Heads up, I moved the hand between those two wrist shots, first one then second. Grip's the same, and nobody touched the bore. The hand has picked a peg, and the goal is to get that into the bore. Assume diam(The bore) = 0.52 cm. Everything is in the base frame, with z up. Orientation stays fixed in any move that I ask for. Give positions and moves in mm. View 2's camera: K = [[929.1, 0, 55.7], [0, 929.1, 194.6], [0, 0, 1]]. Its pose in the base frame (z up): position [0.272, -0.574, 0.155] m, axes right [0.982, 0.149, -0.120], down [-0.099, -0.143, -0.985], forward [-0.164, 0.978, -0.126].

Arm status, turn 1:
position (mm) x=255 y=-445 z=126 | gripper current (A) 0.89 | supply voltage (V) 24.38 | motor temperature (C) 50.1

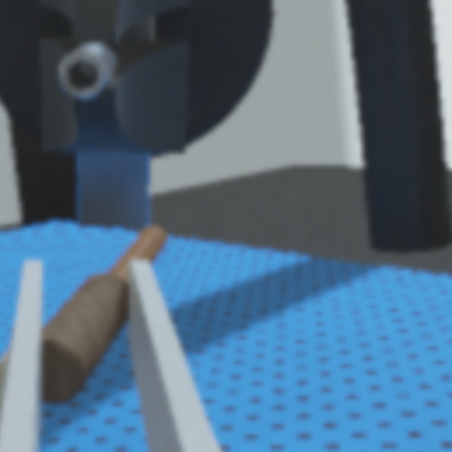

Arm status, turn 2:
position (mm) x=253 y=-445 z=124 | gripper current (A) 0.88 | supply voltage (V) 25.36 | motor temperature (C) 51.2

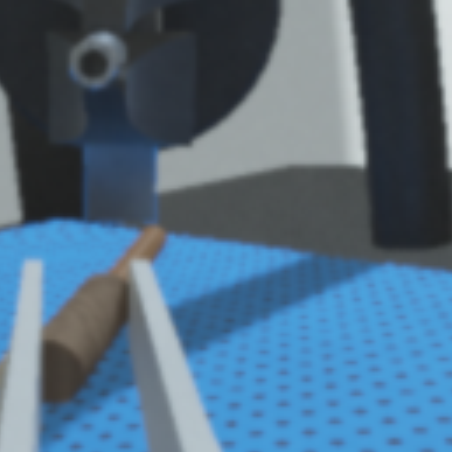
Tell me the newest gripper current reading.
0.88 A
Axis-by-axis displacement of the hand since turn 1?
x=-2 y=0 z=-2
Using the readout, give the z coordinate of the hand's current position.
124 mm
